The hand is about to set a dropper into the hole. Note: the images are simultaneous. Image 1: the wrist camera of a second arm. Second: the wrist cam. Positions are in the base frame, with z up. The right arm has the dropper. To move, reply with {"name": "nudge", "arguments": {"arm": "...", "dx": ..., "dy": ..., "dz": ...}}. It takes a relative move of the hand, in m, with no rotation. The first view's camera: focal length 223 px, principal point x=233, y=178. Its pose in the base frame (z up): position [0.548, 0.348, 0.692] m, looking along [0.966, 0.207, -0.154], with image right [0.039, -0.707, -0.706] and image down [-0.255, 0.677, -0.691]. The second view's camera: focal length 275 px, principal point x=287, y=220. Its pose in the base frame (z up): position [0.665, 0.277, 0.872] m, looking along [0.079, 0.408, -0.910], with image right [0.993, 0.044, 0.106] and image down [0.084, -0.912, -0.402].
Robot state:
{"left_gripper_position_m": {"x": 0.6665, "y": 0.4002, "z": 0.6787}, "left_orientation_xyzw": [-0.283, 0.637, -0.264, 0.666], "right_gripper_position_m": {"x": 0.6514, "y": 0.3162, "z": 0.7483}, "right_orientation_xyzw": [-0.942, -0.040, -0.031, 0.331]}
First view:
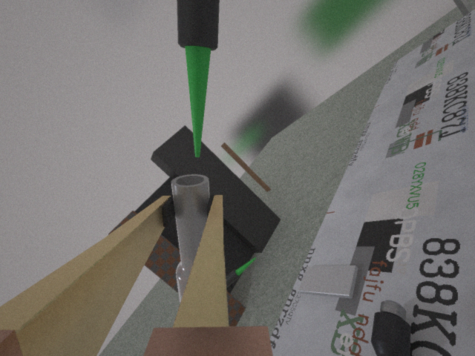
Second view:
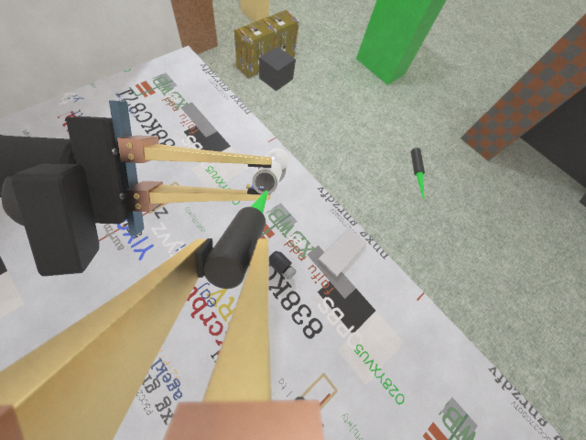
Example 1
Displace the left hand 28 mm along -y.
{"name": "nudge", "arguments": {"arm": "left", "dx": 0.0000, "dy": -0.0280, "dz": 0.0000}}
